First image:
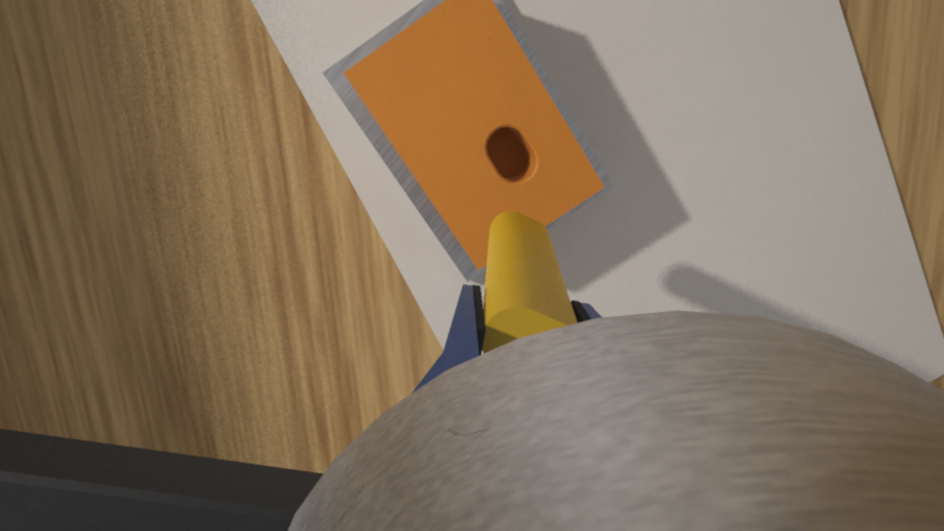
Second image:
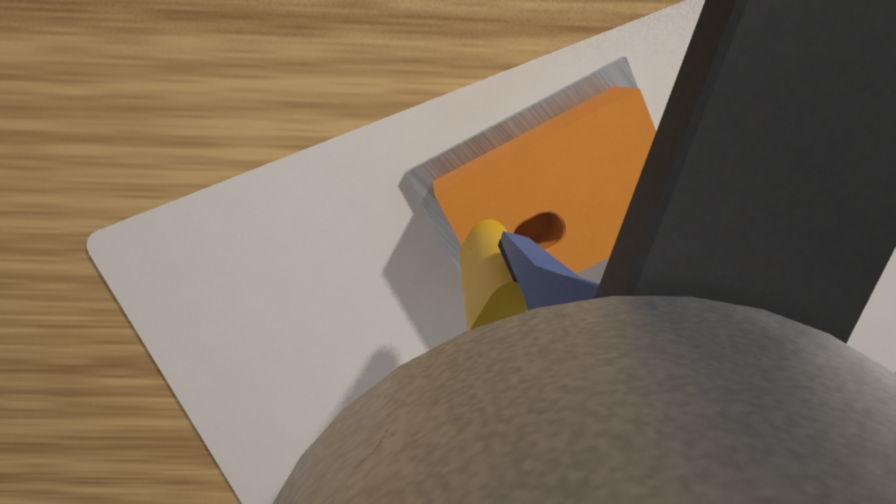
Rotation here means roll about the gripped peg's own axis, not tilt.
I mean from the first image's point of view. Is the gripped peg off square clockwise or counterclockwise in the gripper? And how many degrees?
15 deg clockwise
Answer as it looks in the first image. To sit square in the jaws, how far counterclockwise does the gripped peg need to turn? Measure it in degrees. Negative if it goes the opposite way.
15
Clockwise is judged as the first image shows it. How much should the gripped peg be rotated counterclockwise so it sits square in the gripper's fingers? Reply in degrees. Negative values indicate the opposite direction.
15
